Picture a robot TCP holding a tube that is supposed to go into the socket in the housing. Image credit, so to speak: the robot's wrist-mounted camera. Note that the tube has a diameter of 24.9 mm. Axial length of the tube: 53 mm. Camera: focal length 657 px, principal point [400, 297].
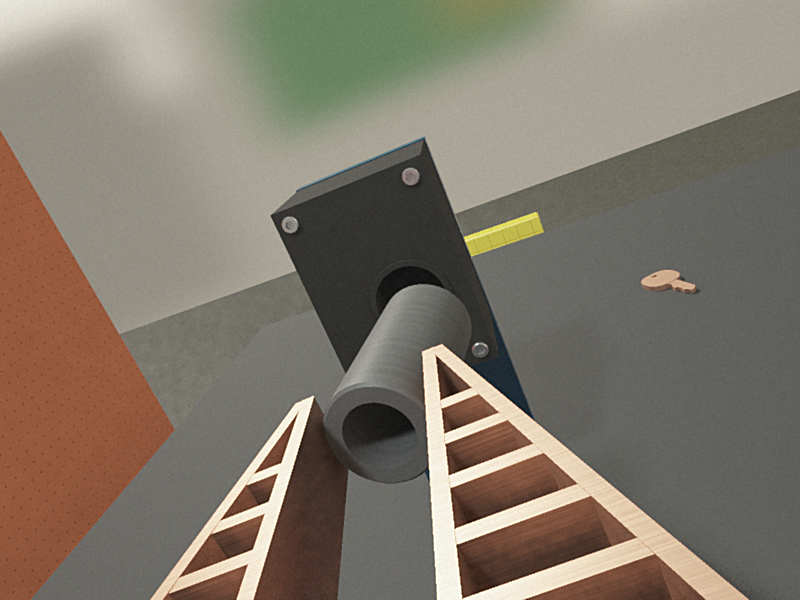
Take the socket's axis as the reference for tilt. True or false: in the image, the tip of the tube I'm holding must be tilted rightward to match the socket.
False

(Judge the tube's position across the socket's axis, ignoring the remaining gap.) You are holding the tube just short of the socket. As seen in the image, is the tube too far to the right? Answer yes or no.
Yes

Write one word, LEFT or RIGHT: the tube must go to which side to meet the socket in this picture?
LEFT

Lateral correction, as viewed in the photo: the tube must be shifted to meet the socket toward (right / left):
Left

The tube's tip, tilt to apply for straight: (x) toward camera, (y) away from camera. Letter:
y

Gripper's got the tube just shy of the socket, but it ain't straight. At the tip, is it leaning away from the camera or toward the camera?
Toward

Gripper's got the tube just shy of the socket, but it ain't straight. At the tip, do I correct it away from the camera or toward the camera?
Away

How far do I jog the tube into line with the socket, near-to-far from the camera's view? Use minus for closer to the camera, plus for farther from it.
+10.9 mm

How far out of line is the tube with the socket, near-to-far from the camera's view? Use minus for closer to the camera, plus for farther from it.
-10.9 mm
